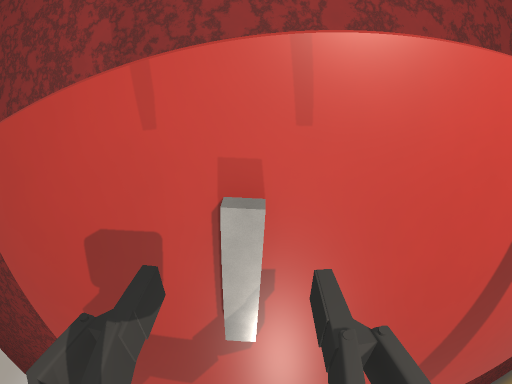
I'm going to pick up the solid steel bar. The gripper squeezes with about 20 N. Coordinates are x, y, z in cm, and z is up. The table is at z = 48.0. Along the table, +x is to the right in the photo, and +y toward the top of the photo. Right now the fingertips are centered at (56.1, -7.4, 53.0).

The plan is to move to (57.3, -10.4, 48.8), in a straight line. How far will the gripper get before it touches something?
All the way

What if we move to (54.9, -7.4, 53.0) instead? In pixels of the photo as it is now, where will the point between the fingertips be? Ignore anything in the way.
(213, 284)

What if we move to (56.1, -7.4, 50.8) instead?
(237, 260)

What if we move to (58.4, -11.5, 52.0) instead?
(274, 320)

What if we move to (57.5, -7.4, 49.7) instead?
(261, 250)

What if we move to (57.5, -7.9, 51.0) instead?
(261, 269)

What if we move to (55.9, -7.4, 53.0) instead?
(231, 285)
